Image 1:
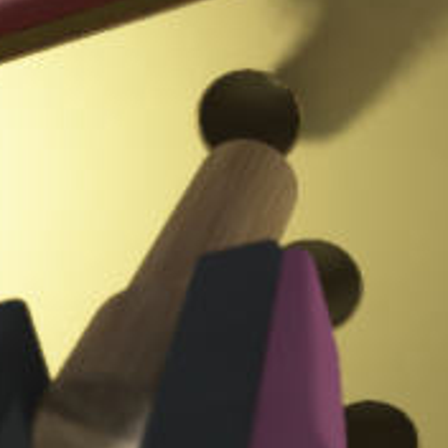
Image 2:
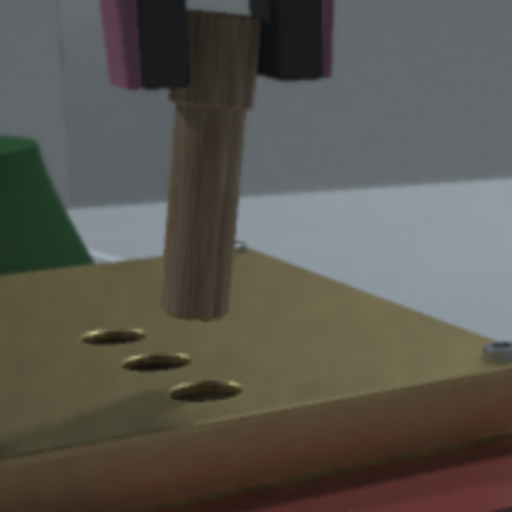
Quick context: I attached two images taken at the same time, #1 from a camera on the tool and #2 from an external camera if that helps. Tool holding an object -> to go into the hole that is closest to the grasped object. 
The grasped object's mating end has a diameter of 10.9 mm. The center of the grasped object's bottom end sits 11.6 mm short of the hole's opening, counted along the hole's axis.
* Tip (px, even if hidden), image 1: [249, 183]
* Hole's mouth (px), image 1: [248, 120]
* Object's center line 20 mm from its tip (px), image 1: [201, 275]
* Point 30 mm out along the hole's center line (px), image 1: [221, 231]
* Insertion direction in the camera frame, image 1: [0.00, -0.22, 0.98]
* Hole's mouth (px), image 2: [205, 390]
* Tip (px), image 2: [193, 315]
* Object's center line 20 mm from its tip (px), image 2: [204, 190]
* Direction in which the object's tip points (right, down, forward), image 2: [-0.10, 0.99, 0.14]
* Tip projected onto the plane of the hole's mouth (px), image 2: [198, 386]
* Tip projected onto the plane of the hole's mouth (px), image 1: [258, 143]
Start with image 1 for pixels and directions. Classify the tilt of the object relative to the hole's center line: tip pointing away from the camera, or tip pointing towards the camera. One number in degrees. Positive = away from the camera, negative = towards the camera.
-5
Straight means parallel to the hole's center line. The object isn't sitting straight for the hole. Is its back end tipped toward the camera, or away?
Away
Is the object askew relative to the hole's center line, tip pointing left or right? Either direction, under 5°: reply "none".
Right
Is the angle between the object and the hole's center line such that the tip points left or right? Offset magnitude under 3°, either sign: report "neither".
Right
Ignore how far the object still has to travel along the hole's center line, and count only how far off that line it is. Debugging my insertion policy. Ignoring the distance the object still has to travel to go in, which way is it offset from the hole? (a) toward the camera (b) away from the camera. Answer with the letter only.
b
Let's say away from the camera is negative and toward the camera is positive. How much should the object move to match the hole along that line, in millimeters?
+2.5 mm
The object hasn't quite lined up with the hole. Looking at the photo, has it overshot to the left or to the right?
It has overshot to the right.
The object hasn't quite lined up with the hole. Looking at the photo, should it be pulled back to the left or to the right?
It should be pulled back to the left.
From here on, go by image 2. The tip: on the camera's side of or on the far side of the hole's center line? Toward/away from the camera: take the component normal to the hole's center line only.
Far side
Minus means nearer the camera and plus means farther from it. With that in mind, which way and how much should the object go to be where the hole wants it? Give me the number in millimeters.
-2.8 mm
